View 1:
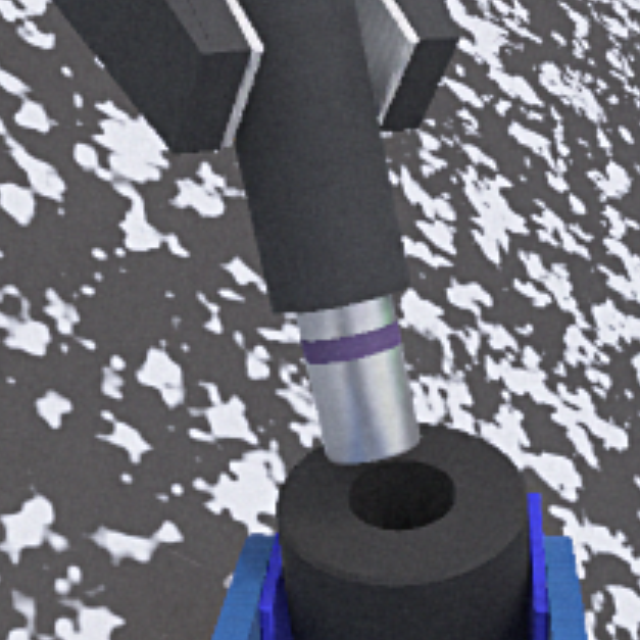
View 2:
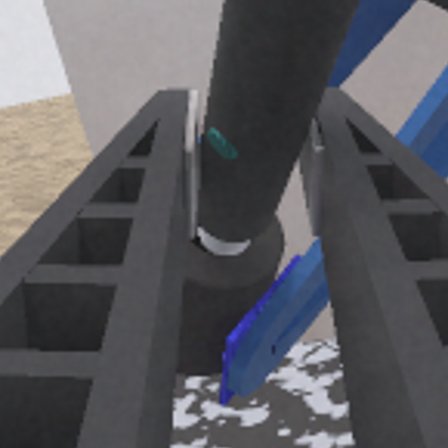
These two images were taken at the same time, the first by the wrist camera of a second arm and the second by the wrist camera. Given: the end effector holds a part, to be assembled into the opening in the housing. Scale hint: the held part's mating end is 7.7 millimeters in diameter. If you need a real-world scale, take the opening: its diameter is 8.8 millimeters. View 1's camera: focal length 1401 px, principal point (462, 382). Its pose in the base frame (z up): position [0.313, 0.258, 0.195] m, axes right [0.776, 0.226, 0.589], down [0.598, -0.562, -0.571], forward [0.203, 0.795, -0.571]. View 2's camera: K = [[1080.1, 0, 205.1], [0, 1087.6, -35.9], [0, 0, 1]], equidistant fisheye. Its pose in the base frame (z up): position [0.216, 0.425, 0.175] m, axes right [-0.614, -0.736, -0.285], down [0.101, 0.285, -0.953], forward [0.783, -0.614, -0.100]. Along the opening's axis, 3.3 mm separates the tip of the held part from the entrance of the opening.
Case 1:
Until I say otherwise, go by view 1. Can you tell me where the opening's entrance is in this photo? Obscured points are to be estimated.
(402, 494)

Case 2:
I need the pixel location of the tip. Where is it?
(374, 449)

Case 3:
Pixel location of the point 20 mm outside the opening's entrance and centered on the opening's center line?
(388, 279)

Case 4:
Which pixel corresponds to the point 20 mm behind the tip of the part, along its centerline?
(321, 201)

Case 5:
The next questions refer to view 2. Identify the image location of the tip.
(225, 230)

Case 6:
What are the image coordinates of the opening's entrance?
(216, 230)

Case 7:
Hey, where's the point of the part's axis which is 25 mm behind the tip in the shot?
(243, 168)

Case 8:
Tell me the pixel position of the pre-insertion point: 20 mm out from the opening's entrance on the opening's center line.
(242, 131)

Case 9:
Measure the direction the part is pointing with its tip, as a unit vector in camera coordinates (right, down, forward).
[-0.07, 0.51, 0.86]

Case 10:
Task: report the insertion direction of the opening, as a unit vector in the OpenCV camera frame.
[-0.16, 0.81, 0.57]

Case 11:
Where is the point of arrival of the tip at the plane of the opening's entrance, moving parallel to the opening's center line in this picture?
(221, 245)

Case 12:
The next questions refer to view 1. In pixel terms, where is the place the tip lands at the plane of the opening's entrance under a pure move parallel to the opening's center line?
(376, 481)

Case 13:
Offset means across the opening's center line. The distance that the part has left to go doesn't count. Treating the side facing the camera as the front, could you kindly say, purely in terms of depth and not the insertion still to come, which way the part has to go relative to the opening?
Toward the front

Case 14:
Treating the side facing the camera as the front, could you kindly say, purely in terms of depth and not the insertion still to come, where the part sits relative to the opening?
Behind it

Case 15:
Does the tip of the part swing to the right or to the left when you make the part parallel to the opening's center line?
left

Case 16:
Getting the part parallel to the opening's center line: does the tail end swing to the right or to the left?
right

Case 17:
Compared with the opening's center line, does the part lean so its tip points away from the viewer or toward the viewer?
toward

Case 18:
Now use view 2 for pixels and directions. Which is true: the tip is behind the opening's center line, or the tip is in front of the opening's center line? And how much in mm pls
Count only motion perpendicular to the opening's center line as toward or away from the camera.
2.4 mm in front

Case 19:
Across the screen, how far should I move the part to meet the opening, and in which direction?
1.3 mm to the left

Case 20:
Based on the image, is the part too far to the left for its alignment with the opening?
No
